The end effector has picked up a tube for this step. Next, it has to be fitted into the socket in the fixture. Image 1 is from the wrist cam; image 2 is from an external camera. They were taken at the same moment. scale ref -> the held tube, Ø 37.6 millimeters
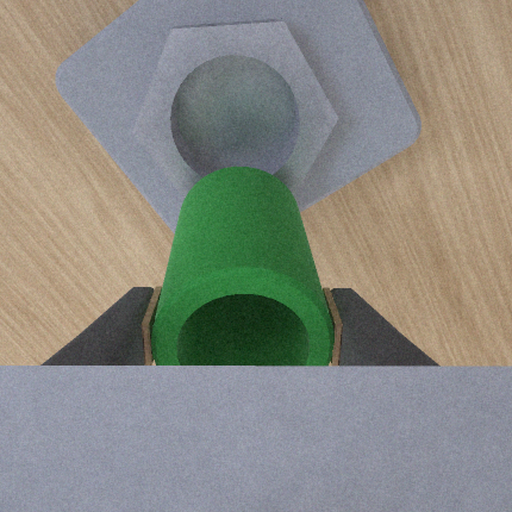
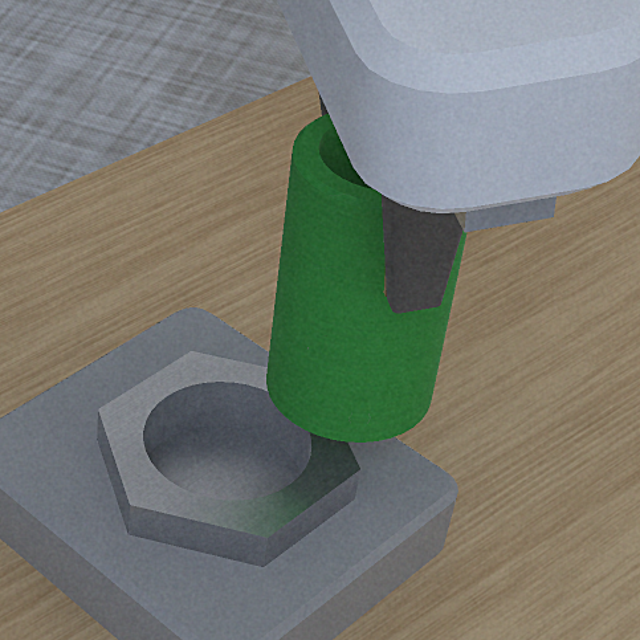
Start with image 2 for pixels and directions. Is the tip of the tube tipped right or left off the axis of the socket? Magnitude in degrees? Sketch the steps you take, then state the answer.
Tip at (348, 385)
50 mm back along its center line: (378, 204)
If it were straight, that would be at (381, 207)
The difference has a component of 3.3 px left
At about 4.91 px/mm, that's 3.3 / 4.91 = 0.7 mm
Its rear end leans asin(0.7 / 50) = 1° that way, so its tip points right
Answer: right, 1 deg
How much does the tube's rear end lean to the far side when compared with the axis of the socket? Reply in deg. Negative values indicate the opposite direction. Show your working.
If it were straight, the tube would be seen about 48° from end-on
It's seen about 49° from end-on
Its rear end leans 49 - 48 = 1° to the far side, so its tip points to the near side
Answer: 1
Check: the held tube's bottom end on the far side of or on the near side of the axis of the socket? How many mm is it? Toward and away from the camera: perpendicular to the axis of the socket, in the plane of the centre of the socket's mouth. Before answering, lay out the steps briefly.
Image 2: tip at (348, 385), socket at (227, 438)
Image 1: tip at (240, 225), socket at (235, 125)
Let g be the gap along the axis, d the offset away from image 2's camera, and s the offset to the right in image 2
s ≈ 25.6 mm
In image 2 it looks 15.2 mm out along the axis: 0.72 g + 0.7 d - 0.03 s = 15.2
In image 1 it looks 3.4 mm across the axis (right is positive): 0.96 d - 0.27 s = 3.4
Solving: g = 11.7 mm, d = 10.7 mm
Answer: far side, 10.7 mm
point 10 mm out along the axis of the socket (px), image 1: (234, 133)
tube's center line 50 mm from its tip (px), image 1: (242, 315)
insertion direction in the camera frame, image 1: [-0.02, -0.51, 0.86]
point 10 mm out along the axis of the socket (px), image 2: (230, 407)
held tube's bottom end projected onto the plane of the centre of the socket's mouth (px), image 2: (341, 423)
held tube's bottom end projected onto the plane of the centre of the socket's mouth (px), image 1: (240, 210)
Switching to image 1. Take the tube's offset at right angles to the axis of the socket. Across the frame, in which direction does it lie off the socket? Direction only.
right
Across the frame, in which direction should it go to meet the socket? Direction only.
left
